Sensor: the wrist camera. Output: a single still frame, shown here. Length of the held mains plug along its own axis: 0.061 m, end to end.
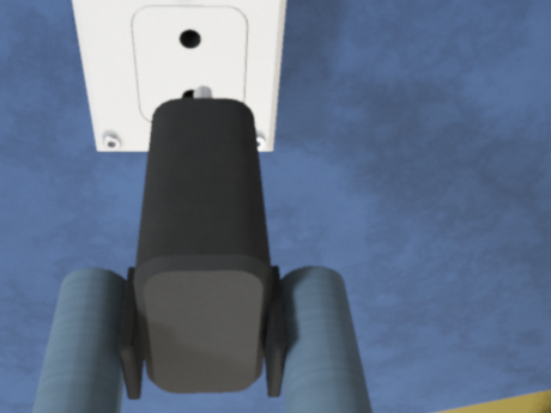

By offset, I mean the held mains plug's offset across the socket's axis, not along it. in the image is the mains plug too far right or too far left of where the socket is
too far right
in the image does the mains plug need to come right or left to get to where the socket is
left
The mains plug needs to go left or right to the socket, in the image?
Left
